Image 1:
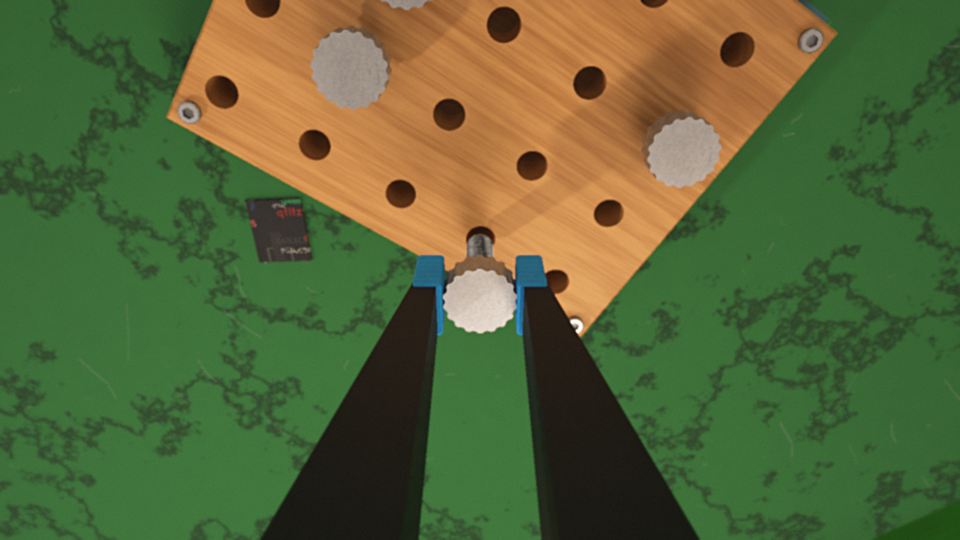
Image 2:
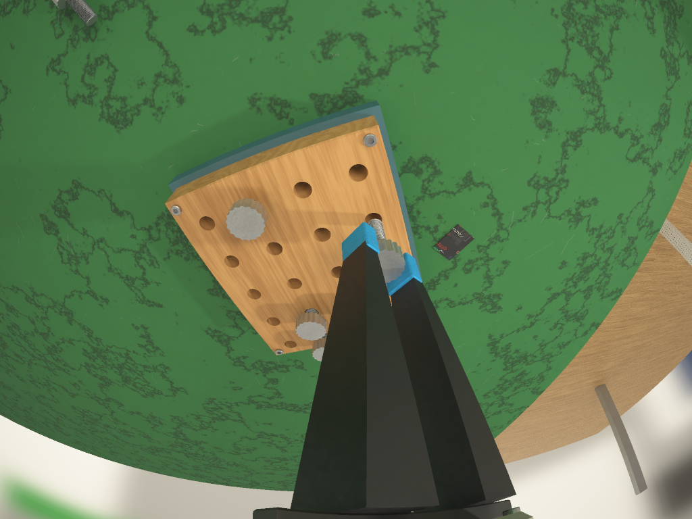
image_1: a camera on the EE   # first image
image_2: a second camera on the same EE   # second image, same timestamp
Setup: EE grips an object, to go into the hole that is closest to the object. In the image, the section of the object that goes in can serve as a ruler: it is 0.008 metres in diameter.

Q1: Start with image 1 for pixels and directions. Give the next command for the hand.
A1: It's lined up and straight, so push it straight in.
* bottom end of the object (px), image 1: [479, 245]
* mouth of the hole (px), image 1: [480, 239]
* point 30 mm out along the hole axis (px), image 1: [480, 288]
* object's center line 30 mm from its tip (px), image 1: [480, 296]
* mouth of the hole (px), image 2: [373, 220]
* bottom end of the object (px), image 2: [374, 224]
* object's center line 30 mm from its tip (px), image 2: [382, 263]
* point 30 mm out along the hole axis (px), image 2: [380, 257]
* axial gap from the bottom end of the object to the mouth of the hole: 4.1 mm
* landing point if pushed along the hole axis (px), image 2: [373, 220]
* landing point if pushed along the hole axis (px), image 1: [479, 239]
